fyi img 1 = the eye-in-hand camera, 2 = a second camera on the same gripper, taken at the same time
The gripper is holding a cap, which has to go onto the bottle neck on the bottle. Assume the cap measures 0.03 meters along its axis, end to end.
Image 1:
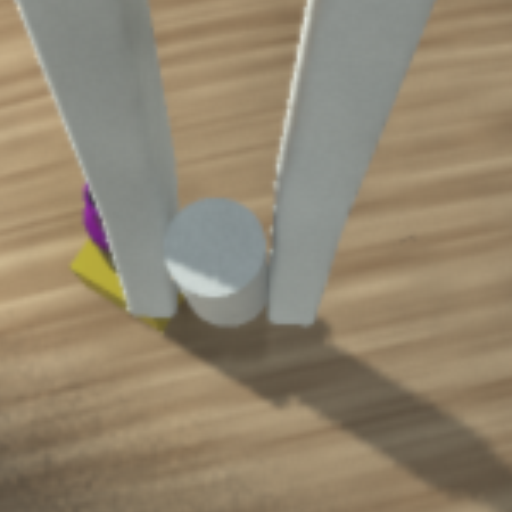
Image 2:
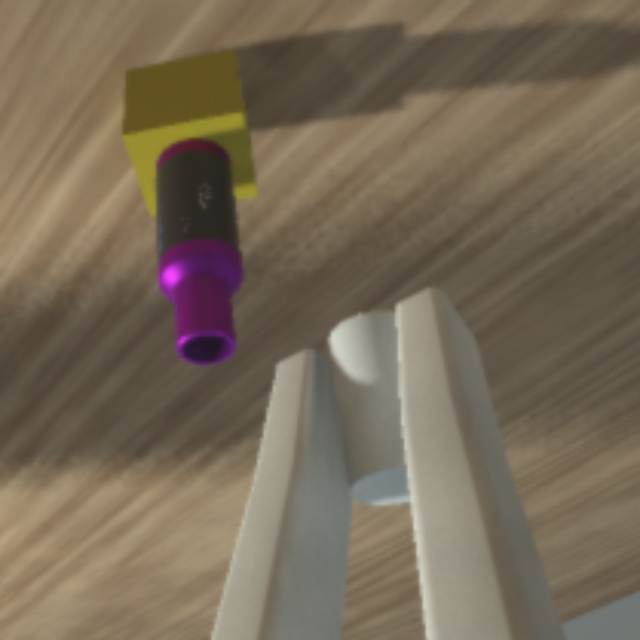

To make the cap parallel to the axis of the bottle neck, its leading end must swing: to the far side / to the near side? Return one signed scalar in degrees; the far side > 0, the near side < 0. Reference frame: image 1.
+1
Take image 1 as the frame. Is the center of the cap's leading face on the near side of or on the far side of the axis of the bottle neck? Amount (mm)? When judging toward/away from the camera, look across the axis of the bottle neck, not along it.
near side, 26 mm
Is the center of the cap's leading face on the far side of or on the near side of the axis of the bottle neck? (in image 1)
near side
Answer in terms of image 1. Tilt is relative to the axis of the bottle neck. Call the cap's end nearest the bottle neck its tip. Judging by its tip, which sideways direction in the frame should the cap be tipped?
Left
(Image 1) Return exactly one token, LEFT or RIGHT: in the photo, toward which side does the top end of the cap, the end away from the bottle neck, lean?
LEFT
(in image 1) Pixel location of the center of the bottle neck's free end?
(109, 191)
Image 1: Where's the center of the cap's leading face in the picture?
(228, 285)
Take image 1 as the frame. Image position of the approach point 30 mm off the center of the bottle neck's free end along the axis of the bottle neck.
(84, 138)
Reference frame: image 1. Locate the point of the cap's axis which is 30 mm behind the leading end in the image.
(214, 246)
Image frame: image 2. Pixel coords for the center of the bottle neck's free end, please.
(206, 349)
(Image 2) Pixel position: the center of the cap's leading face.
(372, 335)
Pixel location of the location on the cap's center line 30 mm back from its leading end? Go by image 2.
(397, 484)
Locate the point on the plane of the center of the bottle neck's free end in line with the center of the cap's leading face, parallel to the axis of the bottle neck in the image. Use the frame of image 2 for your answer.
(372, 333)
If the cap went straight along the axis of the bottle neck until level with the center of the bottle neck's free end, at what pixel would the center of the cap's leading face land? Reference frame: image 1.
(228, 285)
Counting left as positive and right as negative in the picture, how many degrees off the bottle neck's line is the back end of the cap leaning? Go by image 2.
3°
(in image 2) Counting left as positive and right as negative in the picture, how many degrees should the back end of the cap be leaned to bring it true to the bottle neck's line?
-3°
